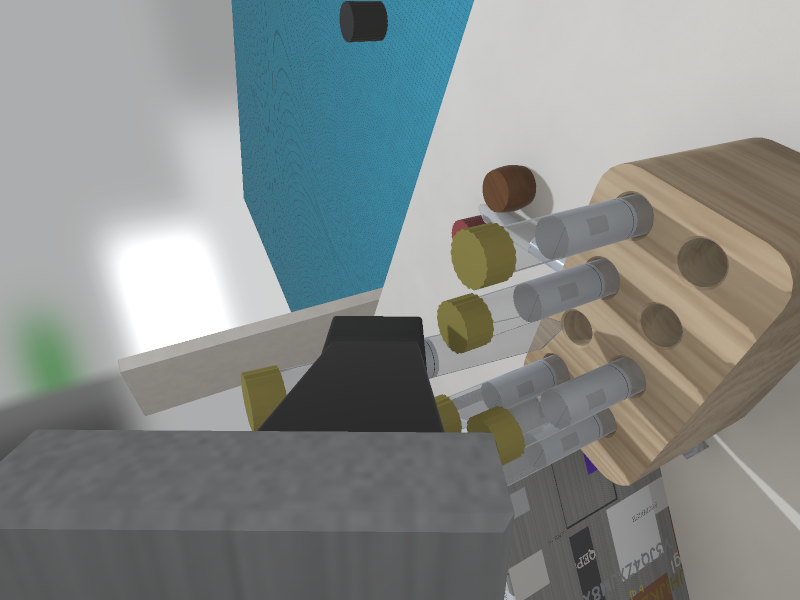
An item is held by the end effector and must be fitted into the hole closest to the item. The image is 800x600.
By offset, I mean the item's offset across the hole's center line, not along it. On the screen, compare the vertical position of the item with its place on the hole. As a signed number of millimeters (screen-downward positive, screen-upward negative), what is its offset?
-3.1 mm
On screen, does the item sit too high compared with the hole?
Yes
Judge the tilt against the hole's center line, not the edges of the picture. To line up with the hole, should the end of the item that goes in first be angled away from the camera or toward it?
toward
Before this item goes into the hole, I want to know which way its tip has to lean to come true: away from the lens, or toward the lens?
Toward the lens
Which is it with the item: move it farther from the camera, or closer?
Move it farther from the camera, 4.1 mm.
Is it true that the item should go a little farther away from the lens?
Yes
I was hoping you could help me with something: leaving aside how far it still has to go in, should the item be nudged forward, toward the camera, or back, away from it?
back
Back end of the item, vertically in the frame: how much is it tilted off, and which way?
4.9°, up
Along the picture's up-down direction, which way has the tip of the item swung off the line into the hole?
Downward
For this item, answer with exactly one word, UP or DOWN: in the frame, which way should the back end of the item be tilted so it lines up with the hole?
DOWN
